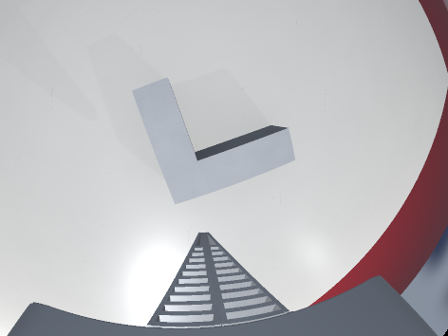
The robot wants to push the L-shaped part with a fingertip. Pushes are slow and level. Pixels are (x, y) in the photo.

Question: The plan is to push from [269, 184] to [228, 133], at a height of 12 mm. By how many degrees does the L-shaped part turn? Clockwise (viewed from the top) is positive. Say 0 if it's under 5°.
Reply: -24
